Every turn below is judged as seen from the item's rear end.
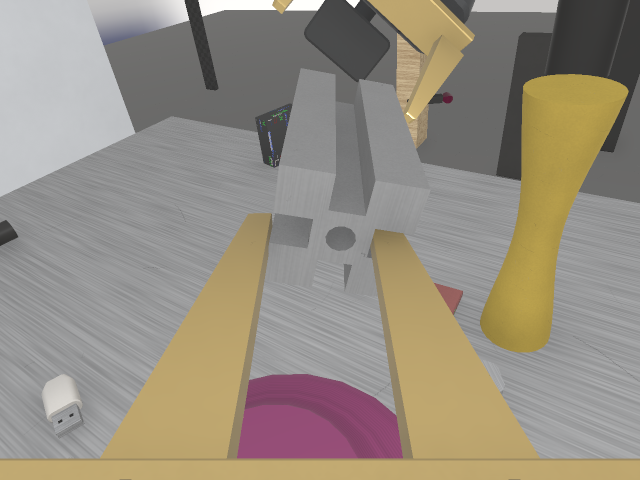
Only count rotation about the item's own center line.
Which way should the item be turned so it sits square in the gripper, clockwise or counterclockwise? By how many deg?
10° counterclockwise
